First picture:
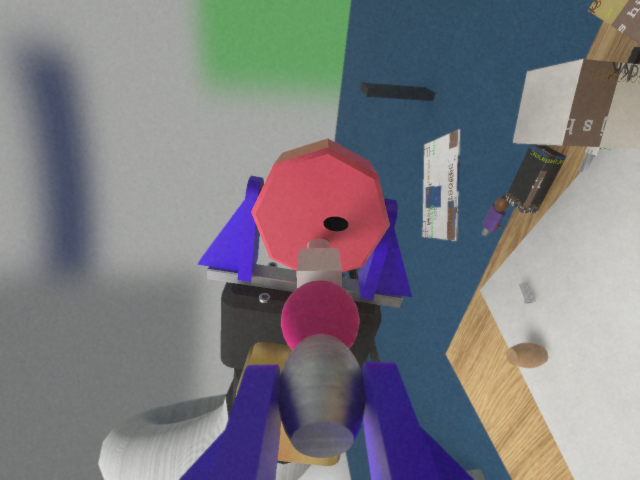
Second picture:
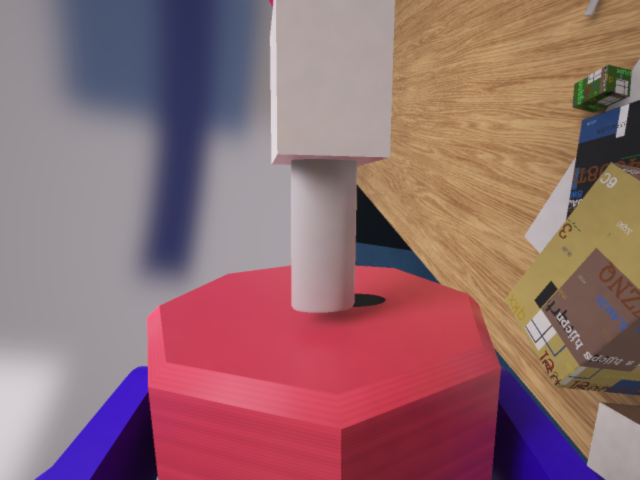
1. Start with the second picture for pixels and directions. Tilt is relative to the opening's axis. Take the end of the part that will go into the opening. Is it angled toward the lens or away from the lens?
Toward the lens
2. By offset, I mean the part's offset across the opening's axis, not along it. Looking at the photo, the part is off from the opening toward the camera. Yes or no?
Yes
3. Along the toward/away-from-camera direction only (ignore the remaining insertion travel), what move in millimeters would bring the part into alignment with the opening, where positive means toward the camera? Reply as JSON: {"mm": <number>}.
{"mm": -7.9}
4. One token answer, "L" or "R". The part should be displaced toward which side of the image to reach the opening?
R
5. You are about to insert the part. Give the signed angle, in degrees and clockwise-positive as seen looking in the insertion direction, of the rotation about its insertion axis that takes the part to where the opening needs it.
+7°
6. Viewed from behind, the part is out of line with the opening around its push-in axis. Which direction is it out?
Counterclockwise
